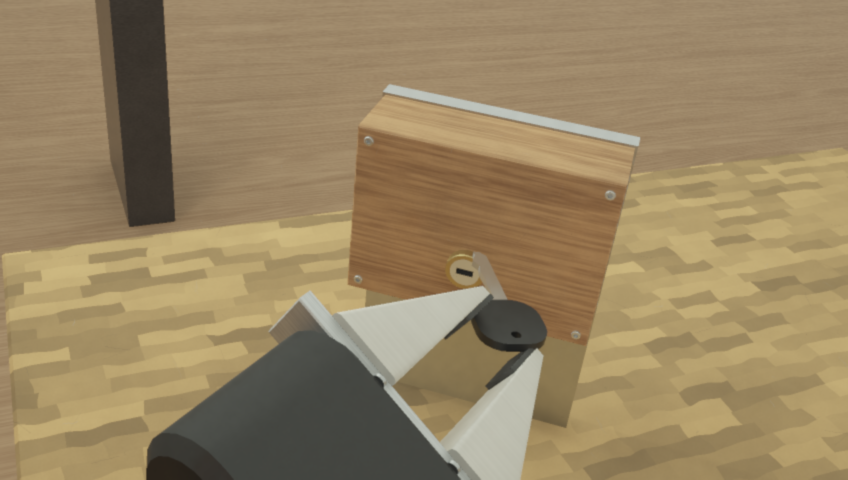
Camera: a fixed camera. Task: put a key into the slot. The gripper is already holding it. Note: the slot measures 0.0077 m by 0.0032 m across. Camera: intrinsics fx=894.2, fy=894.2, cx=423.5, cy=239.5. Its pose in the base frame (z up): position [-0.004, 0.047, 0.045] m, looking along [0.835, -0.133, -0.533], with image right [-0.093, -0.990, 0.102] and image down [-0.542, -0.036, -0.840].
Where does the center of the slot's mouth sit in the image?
[464, 272]
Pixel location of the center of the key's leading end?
[475, 254]
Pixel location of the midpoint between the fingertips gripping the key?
[501, 329]
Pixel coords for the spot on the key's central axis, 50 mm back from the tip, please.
[510, 329]
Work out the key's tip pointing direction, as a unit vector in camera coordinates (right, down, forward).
[-0.21, -0.54, 0.81]
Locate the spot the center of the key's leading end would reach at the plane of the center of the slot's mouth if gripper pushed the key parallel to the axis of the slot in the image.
[481, 240]
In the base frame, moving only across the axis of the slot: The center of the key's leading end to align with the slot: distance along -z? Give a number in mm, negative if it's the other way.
+18.0
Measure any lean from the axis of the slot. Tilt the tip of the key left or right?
Right
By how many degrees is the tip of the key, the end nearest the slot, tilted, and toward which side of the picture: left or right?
27.9° to the left
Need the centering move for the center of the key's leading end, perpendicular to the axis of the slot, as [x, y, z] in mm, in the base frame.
[1.9, 4.9, -18.0]
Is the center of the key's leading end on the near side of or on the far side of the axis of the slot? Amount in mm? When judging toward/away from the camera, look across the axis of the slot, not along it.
near side, 18.7 mm
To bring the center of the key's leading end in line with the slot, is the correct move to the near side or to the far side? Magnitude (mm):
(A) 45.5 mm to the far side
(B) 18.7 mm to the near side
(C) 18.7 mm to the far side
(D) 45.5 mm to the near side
C
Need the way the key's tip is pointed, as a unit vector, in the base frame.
[0.99, 0.12, 0.00]
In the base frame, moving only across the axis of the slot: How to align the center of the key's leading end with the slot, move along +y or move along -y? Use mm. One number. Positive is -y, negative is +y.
-4.9
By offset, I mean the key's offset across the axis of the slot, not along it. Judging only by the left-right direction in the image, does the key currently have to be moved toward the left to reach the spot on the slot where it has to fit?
Yes
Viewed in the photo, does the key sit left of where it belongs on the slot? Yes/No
No
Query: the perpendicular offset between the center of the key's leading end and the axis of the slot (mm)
18.7 mm
